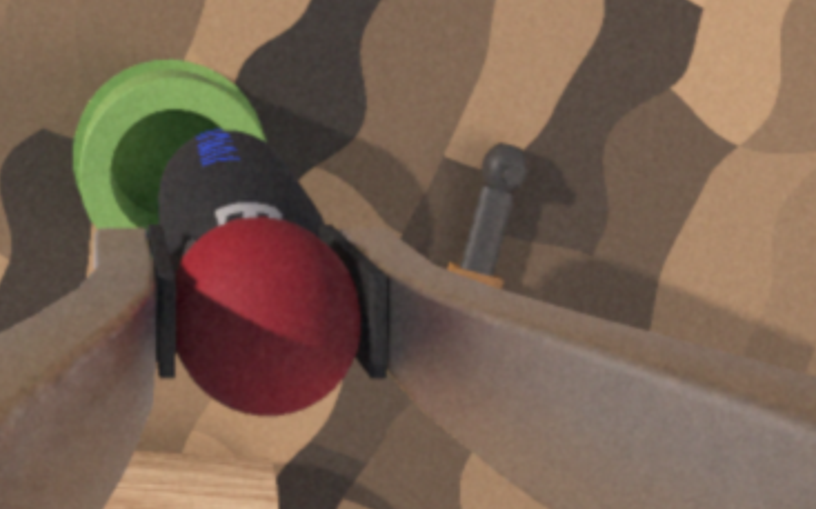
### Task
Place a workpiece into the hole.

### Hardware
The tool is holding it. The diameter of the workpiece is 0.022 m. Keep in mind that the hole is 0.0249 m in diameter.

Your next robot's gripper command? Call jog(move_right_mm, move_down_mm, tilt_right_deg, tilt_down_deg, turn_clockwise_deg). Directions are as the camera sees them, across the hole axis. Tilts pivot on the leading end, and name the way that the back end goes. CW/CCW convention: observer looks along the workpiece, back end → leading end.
jog(-6.8, 1.1, 3, 0, 0)
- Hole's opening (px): [175, 174]
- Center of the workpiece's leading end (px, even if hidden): [226, 196]
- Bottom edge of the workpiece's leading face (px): [226, 259]
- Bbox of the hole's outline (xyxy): [110, 109, 240, 239]
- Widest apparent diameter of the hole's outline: 131 px
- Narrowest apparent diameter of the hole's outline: 130 px

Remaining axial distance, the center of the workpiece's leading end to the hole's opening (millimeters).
Unclear when looking along the axis: probably 15 to 35 mm. A look from the side would help.
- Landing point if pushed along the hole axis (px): [211, 168]
